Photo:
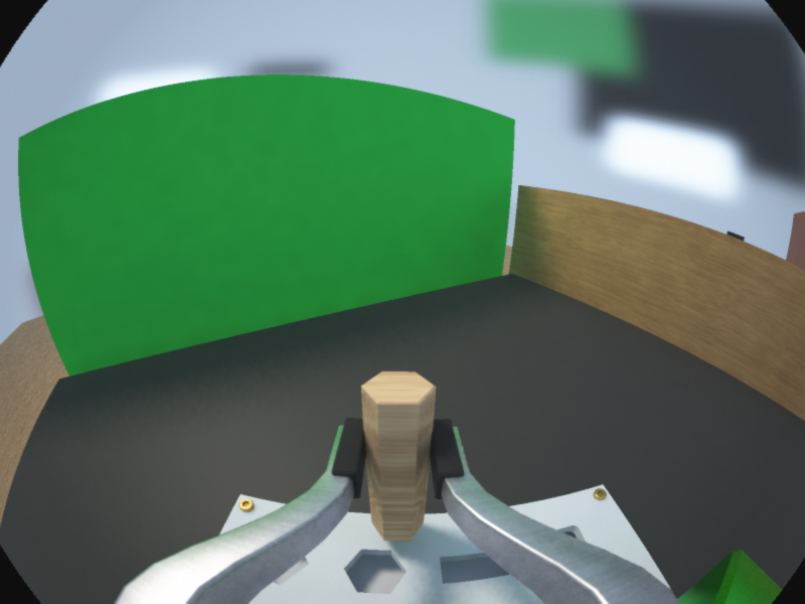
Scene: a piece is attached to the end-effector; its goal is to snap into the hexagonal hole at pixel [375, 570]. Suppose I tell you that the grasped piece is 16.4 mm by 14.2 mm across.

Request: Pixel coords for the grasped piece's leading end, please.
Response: (397, 523)

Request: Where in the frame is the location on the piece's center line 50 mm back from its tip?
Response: (398, 397)

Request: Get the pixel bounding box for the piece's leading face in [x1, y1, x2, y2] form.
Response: [373, 507, 422, 541]

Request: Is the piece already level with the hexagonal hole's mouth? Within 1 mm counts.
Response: No

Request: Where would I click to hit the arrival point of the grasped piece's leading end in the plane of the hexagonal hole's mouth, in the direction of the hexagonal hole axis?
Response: (397, 534)

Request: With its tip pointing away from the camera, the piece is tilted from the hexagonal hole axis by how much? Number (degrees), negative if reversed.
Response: 0

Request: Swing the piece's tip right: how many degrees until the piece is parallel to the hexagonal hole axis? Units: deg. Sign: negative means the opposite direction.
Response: 0

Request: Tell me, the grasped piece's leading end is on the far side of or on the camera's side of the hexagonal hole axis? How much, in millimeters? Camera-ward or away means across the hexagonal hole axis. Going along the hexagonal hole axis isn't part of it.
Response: Far side, 14.1 mm
